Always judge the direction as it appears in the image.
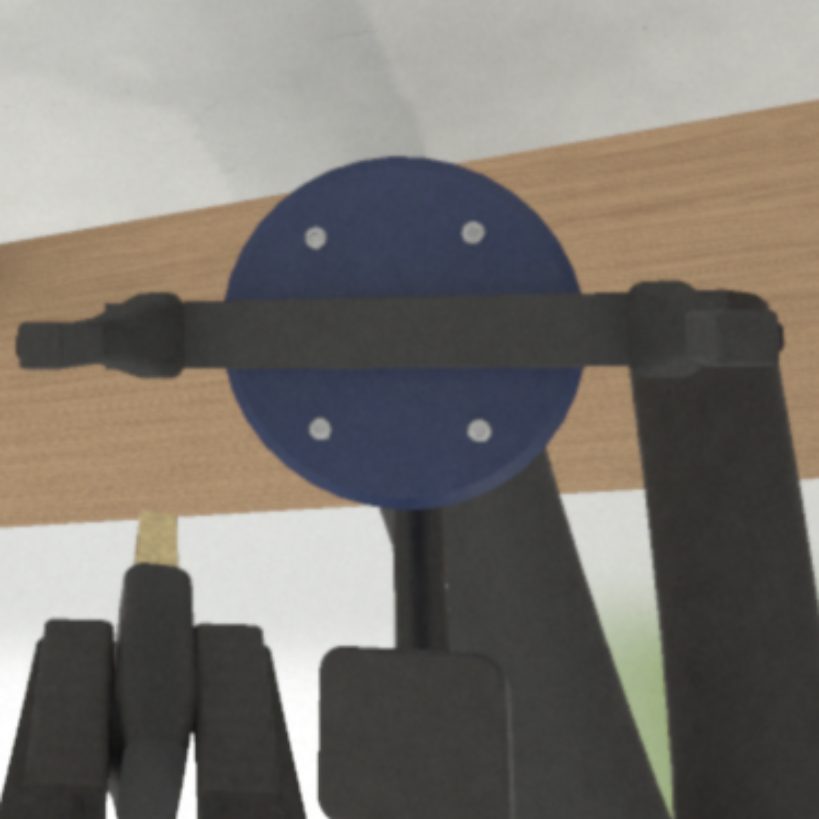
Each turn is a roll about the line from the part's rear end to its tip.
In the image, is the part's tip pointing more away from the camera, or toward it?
away

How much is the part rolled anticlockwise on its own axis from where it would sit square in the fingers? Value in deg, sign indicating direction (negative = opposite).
-6
